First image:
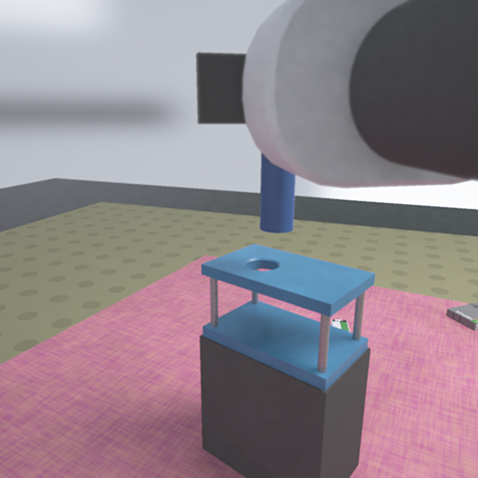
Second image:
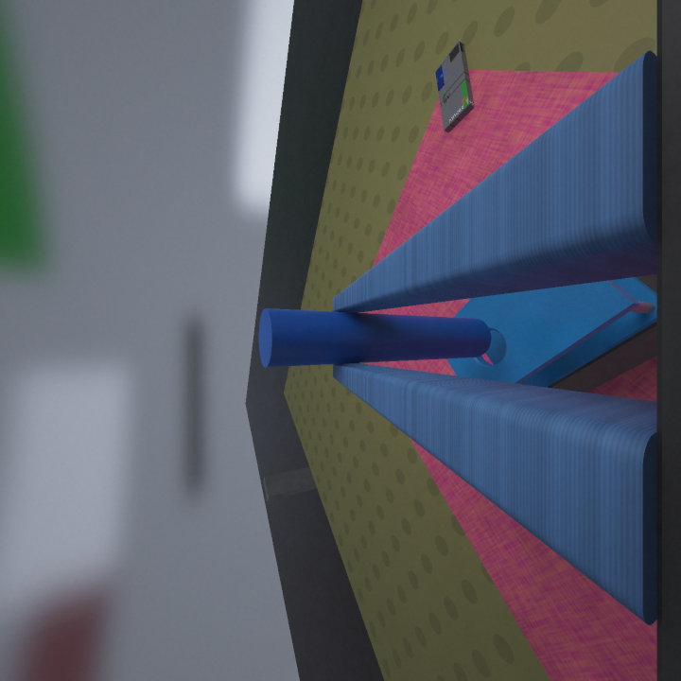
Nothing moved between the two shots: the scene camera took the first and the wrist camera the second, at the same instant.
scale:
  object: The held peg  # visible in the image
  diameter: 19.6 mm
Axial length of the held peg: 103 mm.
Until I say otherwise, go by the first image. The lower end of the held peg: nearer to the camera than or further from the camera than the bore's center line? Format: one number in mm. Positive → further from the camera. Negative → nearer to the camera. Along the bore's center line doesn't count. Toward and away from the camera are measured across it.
-8.2
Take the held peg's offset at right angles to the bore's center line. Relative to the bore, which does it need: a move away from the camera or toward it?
away
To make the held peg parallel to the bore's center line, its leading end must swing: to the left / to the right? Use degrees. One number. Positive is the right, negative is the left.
0
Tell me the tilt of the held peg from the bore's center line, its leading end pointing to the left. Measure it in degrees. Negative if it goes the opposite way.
0
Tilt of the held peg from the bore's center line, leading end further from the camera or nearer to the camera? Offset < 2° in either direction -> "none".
none
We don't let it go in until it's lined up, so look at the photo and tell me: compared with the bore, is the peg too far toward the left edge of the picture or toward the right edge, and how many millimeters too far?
Toward the right edge, 8.1 mm
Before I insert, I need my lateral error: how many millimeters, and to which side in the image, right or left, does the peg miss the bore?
8.1 mm, right
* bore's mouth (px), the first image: (261, 264)
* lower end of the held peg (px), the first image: (276, 228)
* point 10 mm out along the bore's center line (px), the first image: (262, 248)
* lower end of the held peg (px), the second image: (473, 337)
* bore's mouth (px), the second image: (487, 347)
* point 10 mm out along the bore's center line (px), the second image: (476, 347)
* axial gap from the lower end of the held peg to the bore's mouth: 25.2 mm
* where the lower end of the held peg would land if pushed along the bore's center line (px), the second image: (504, 337)
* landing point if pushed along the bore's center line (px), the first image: (275, 269)
